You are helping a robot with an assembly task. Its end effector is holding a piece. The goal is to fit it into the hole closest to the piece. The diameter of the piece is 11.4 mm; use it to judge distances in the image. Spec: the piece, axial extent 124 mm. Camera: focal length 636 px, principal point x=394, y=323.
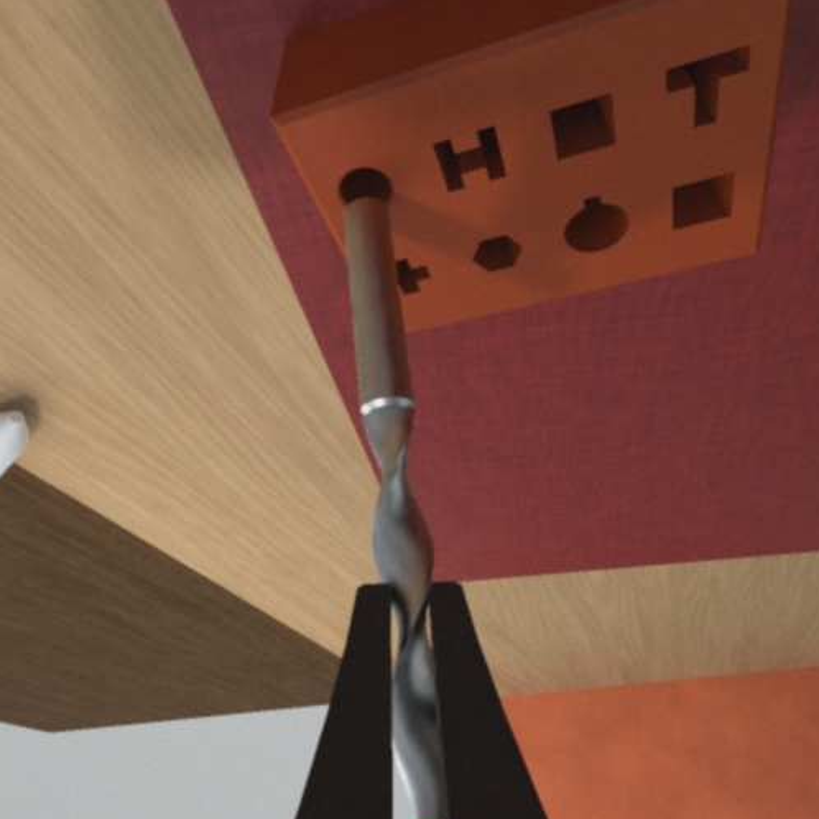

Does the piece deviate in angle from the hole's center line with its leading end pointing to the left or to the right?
Left

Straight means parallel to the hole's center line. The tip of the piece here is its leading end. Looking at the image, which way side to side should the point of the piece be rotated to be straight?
Right

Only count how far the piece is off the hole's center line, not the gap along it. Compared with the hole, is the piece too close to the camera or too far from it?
Too far

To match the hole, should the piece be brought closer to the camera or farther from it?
Closer

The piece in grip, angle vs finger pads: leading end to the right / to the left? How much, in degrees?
5° left

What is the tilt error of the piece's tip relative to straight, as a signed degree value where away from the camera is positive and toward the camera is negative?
-11°

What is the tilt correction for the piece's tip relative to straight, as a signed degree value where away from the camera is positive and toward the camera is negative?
+11°

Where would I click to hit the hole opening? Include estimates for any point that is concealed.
x=365, y=190

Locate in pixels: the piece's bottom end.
x=365, y=209

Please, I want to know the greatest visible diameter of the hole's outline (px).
51

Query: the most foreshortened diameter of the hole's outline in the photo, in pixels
42

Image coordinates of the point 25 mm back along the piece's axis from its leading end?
x=374, y=291

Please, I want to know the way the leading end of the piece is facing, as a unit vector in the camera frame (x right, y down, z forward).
[-0.11, -0.86, 0.50]

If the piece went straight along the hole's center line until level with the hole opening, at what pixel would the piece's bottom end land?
x=365, y=202

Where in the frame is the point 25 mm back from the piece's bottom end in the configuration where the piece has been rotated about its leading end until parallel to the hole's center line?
x=364, y=279
